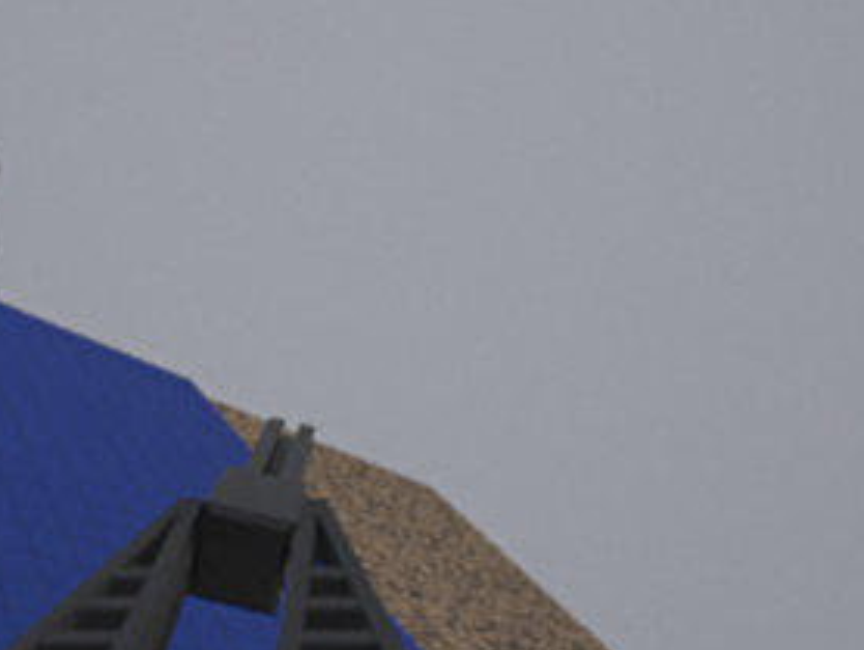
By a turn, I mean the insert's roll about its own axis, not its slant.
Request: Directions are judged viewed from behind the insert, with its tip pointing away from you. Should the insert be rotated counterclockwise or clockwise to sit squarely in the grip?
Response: counterclockwise
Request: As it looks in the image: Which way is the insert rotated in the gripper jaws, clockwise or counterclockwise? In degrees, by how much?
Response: 12° clockwise
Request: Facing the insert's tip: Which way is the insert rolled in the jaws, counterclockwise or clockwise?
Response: counterclockwise
